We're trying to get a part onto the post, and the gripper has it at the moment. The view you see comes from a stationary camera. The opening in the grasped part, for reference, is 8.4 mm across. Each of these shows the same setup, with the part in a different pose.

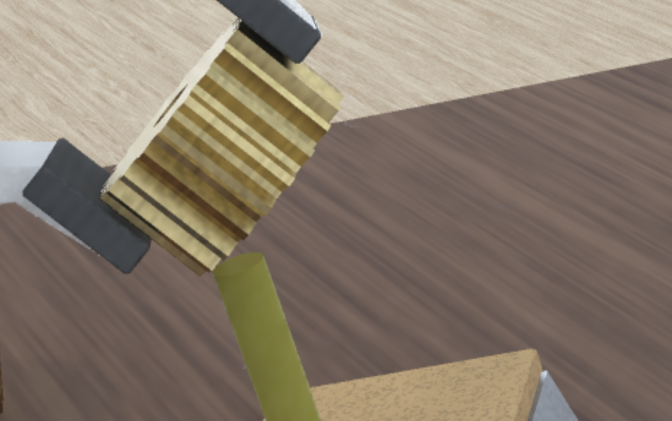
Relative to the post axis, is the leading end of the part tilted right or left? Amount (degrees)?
32° right

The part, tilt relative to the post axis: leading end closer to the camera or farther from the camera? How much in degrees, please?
7° closer

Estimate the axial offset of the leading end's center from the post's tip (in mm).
10.9

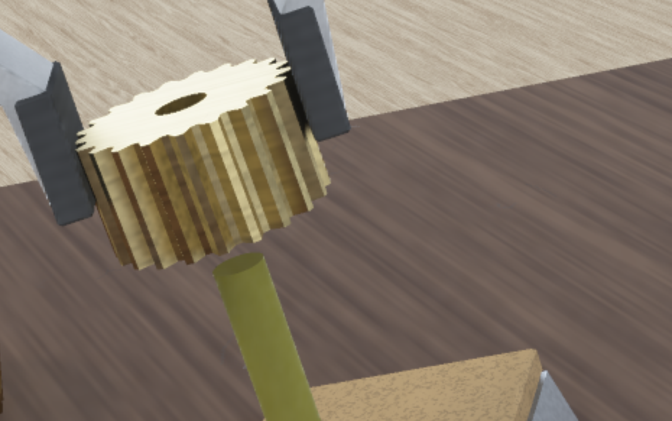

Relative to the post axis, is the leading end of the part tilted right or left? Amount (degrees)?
1° right

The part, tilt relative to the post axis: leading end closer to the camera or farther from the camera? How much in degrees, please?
1° farther

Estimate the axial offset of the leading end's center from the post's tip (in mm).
6.9

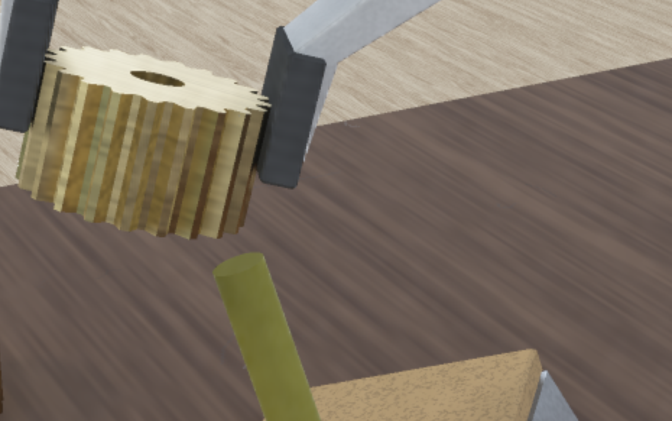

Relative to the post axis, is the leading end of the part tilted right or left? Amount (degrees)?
31° left

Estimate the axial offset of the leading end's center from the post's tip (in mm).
15.1

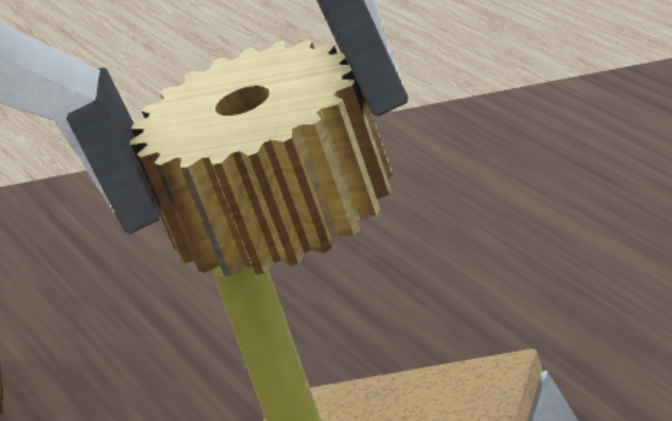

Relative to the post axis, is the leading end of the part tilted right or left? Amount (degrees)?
2° right

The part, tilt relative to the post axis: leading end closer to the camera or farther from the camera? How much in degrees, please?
12° farther

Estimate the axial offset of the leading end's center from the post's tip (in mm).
6.5

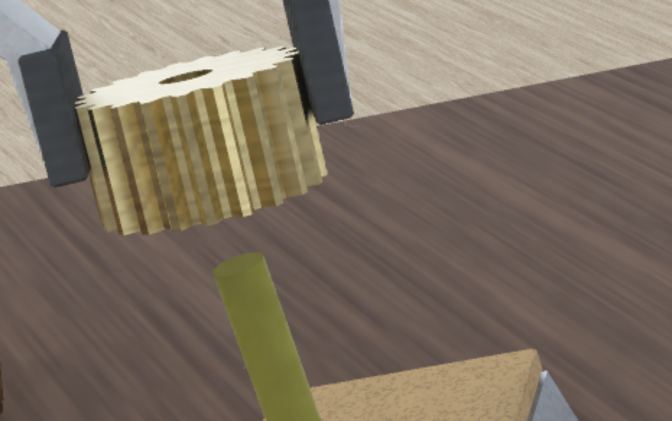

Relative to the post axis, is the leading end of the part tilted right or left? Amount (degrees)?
6° left

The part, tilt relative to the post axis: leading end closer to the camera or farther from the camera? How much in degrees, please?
4° closer

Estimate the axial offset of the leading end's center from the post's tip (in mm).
11.1

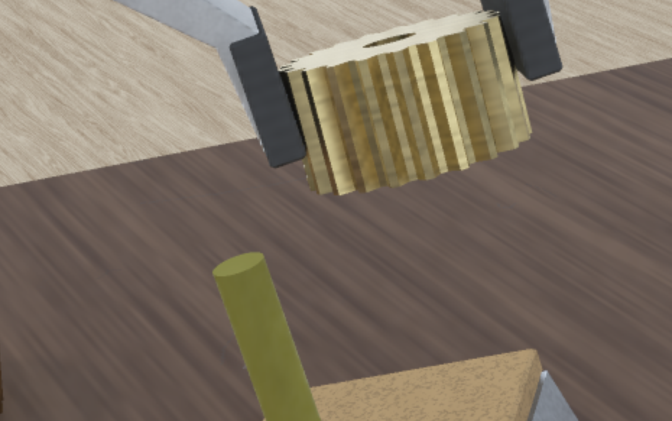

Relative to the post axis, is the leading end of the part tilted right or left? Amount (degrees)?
4° left

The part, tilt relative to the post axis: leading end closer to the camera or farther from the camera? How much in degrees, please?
7° closer

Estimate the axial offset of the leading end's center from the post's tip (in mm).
6.0

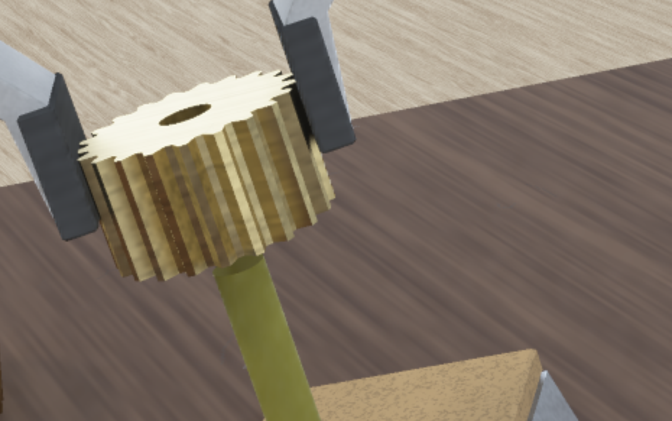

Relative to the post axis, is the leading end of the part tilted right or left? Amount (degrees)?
0°

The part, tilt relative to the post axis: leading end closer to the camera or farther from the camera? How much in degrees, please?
0°

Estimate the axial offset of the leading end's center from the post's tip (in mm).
5.8

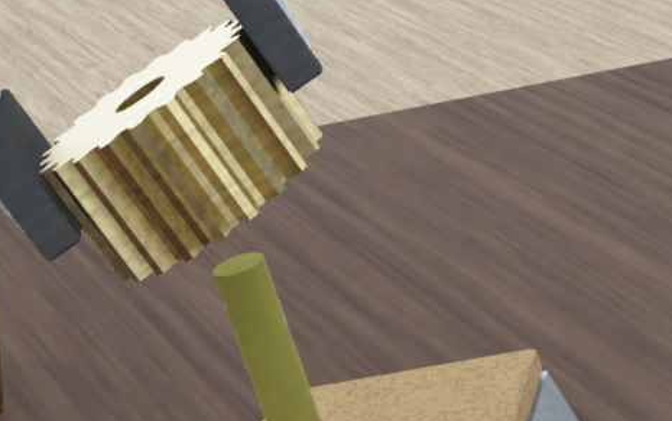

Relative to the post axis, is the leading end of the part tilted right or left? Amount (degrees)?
16° right

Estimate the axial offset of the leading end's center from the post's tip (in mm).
15.5
